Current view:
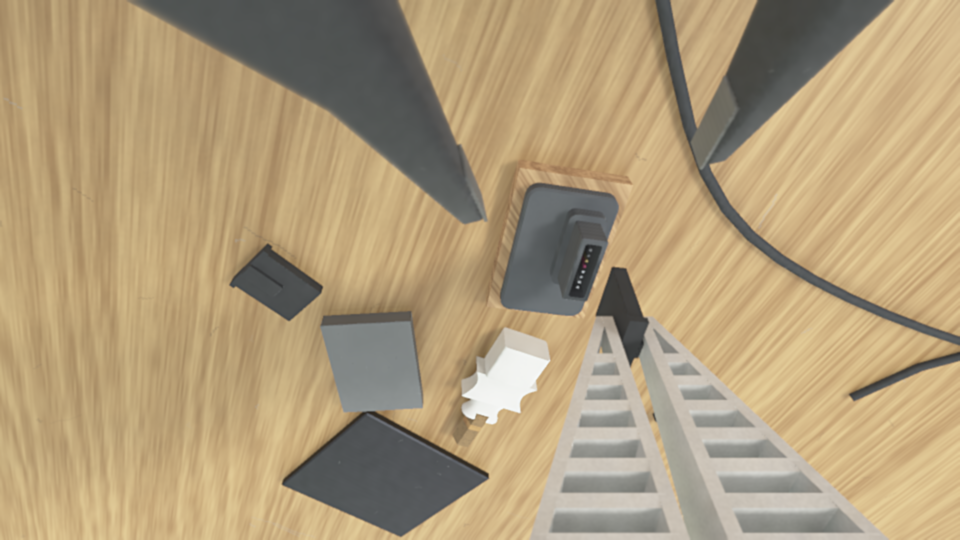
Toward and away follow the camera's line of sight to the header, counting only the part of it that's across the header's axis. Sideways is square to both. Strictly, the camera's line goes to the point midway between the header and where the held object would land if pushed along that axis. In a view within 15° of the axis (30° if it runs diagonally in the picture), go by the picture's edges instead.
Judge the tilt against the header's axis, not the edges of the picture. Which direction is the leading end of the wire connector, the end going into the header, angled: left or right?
right
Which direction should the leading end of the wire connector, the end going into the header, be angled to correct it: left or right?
left
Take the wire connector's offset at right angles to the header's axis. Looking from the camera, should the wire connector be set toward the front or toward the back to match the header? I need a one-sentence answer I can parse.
It should be set toward the front.
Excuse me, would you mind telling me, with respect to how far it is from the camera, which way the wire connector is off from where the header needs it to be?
Too far from the camera
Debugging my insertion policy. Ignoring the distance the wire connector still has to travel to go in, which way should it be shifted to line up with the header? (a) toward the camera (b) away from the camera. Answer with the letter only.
a
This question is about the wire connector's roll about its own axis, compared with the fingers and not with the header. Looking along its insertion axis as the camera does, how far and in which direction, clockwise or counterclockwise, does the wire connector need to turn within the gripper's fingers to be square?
It needs to turn 7.7° counterclockwise in the fingers.
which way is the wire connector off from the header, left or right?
right
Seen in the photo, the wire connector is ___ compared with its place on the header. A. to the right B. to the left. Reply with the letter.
A
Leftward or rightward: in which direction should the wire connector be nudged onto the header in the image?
Leftward
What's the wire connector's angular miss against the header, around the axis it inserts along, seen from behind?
2.5 degrees counterclockwise
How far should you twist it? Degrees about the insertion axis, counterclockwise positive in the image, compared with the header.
-2.5
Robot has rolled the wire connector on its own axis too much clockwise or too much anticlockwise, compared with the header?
anticlockwise
